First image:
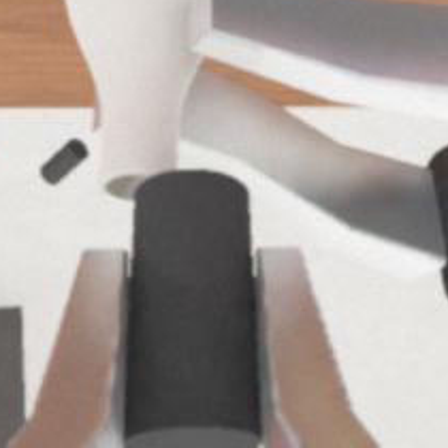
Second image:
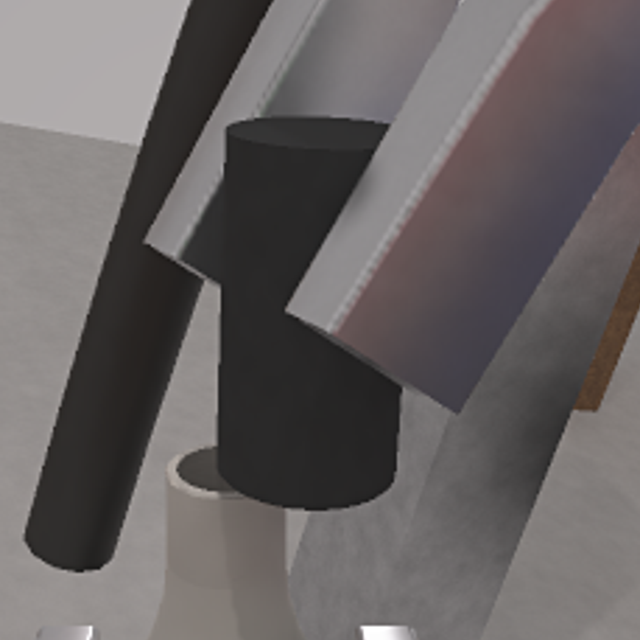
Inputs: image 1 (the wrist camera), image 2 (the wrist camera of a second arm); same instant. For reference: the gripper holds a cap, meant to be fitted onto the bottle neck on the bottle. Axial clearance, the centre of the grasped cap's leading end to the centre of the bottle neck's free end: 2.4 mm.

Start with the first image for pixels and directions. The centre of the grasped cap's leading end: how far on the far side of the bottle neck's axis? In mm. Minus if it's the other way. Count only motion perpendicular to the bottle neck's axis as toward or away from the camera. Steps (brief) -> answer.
The first image: leading end at [191, 194], bottle neck at [137, 188]
The second image: leading end at [305, 468], bottle neck at [226, 468]
Let g be the gap along the axis, d the offset away from the first image's camera, and s the offset to the right in the first image
s ≈ 7.8 mm
In the first image it looks 0.6 mm out along the axis: 0.92 g + 0.4 d - 0.01 s = 0.6
In the second image it looks 7.3 mm across the axis (right is positive): -0.86 d + 0.51 s = 7.3
Solving: g = 2.4 mm, d = -3.9 mm
Answer: -3.9
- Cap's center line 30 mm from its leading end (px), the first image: [192, 433]
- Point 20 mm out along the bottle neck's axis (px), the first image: [131, 333]
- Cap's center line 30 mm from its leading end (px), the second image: [321, 144]
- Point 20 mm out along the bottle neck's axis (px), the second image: [226, 269]
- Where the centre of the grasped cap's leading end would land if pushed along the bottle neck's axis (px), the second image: [304, 492]
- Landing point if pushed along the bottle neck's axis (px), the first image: [191, 178]

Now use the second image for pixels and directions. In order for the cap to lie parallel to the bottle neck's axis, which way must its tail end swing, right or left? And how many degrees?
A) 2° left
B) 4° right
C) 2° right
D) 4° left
A

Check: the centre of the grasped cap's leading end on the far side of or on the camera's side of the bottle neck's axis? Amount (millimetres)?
Camera's side, 4.5 mm

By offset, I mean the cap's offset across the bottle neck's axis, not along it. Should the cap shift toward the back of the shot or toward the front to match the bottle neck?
Toward the back
